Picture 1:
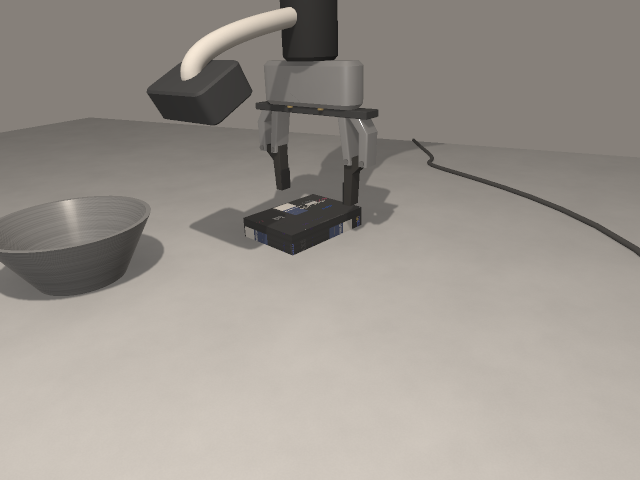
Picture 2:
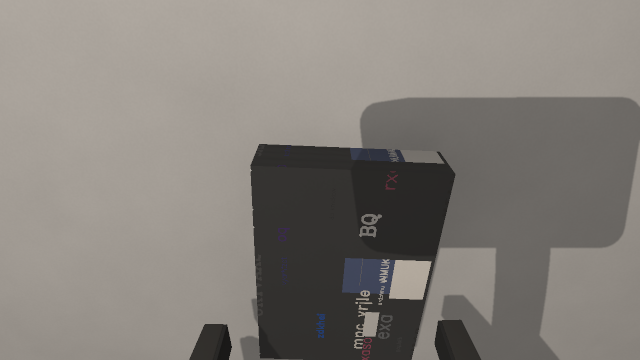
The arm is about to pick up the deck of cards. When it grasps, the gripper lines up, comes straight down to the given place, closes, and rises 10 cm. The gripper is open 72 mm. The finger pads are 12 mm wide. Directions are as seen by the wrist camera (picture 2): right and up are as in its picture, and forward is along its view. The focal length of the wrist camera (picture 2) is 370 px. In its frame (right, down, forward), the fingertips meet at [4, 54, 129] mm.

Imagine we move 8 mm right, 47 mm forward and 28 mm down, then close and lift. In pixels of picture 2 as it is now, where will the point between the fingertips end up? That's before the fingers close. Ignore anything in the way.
[346, 351]

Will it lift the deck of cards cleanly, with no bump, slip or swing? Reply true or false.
false

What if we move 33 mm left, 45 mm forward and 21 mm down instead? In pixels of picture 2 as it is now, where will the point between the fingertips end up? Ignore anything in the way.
[258, 339]
